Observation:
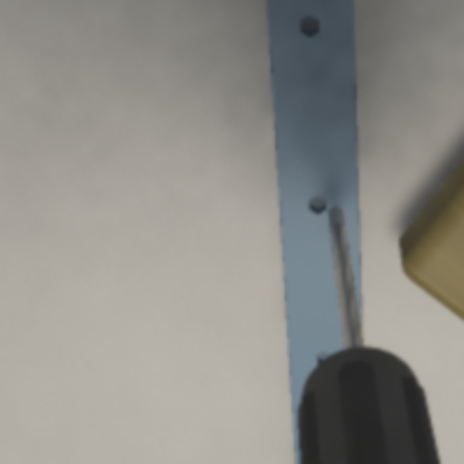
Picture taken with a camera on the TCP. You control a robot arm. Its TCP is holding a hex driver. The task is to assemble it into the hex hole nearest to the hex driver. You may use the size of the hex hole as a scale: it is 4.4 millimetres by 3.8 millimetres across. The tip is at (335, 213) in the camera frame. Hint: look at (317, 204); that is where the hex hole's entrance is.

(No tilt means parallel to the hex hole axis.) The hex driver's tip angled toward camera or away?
toward
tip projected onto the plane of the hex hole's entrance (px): (335, 203)
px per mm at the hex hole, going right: 4.6

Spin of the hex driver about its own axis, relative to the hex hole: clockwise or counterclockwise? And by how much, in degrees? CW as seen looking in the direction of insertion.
Unclear from this view: probably between 27.0° clockwise and 5.0° counterclockwise. A closer look or another angle would help.

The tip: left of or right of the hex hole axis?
right

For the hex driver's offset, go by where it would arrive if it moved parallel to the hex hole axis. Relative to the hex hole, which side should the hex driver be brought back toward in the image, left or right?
Left
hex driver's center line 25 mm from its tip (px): (341, 260)
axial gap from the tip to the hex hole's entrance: 7 mm

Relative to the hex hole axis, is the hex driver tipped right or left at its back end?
right

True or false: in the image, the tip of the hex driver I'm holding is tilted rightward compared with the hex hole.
False

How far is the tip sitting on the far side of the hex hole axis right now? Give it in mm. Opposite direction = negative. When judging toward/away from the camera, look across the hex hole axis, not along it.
0
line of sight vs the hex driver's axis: 20.8°
